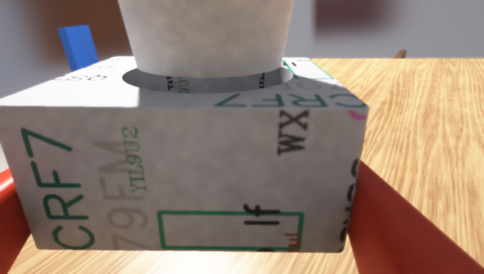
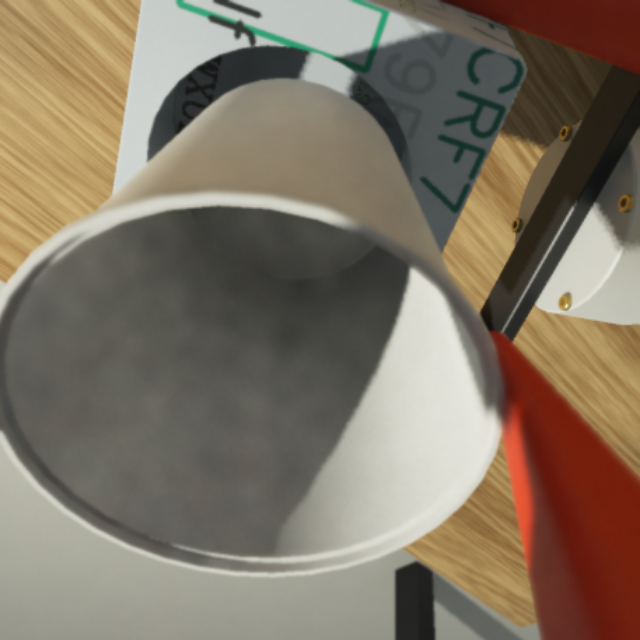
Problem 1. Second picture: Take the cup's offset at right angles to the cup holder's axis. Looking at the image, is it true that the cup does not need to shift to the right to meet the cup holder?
Yes

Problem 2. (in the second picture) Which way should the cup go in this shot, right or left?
It should go left.

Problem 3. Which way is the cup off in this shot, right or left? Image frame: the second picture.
It's off to the right.
